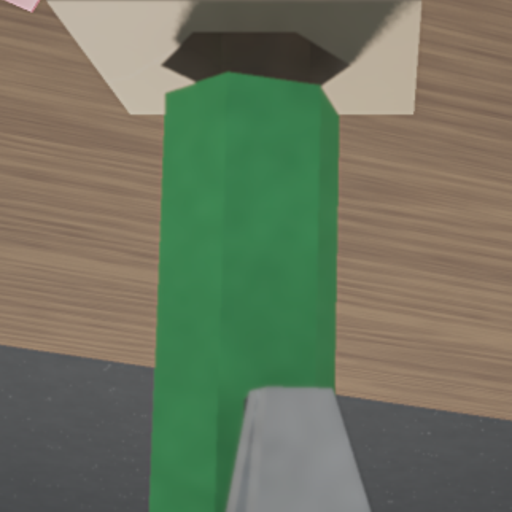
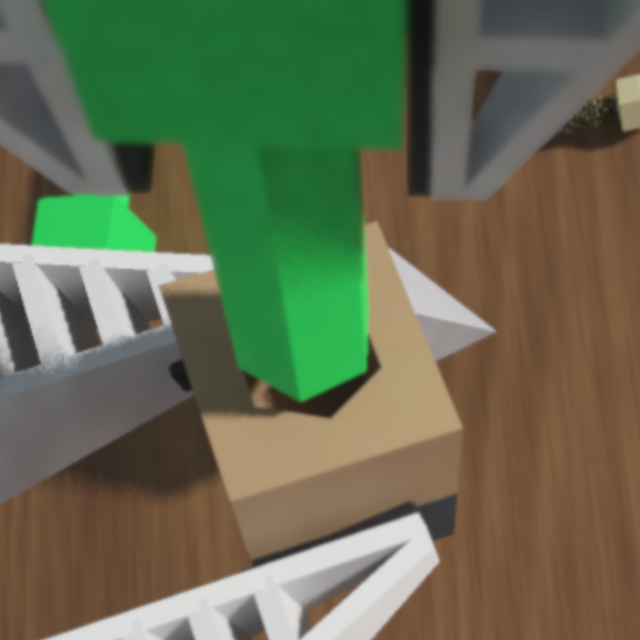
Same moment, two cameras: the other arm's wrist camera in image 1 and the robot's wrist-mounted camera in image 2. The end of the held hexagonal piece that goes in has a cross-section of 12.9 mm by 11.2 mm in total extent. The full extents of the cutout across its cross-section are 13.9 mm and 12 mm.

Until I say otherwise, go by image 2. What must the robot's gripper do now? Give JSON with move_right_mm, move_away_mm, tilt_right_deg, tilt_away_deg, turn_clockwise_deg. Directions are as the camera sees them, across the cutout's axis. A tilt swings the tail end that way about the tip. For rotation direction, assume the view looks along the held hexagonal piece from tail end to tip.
{"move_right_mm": 0.0, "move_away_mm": 0.0, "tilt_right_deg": 0, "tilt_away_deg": 1, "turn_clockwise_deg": -21}
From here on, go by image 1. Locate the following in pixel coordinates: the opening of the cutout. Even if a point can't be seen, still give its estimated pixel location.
(255, 65)
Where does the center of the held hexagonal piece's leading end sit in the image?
(255, 104)
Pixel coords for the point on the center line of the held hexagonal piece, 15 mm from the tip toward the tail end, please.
(249, 310)
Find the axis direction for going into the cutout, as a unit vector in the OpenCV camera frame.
[0.00, -0.99, 0.13]
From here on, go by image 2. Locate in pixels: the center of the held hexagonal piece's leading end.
(304, 337)
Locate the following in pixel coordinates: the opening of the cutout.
(307, 355)
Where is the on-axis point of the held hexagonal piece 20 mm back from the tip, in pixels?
(282, 186)
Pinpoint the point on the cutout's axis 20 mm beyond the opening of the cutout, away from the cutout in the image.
(284, 210)
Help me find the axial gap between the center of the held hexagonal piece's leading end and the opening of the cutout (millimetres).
2.9 mm
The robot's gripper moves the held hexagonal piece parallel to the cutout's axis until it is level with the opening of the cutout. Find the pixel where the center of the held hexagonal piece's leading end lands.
(307, 355)
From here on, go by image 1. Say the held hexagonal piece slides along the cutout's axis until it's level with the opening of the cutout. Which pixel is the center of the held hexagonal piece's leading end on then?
(255, 65)
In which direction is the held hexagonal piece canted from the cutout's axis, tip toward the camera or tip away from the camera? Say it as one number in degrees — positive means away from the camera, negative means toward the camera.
-0.3
